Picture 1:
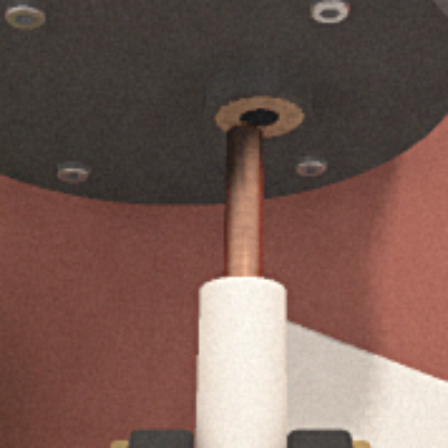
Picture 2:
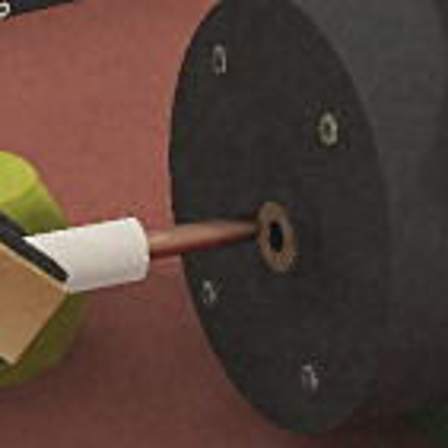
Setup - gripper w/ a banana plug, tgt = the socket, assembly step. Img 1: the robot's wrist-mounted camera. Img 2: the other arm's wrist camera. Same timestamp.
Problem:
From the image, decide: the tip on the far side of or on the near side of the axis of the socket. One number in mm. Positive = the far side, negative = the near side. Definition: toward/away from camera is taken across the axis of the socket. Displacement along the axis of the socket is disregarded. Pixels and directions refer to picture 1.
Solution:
-1

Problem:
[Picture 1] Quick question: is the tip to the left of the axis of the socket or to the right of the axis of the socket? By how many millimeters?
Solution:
Left, 2 mm

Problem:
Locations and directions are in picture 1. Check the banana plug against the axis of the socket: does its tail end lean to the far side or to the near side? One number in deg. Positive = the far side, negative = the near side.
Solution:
0

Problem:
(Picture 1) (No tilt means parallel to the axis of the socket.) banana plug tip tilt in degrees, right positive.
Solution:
2

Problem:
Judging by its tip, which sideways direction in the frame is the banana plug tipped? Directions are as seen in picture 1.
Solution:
Right
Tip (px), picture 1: (244, 128)
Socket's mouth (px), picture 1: (259, 117)
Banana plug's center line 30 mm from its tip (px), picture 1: (241, 417)
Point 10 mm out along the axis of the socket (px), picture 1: (262, 202)
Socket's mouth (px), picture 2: (275, 236)
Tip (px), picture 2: (257, 225)
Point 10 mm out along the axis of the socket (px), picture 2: (210, 250)
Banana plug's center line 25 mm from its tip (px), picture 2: (87, 257)
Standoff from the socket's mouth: 2 mm
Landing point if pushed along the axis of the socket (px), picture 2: (270, 222)
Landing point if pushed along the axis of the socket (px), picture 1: (244, 112)
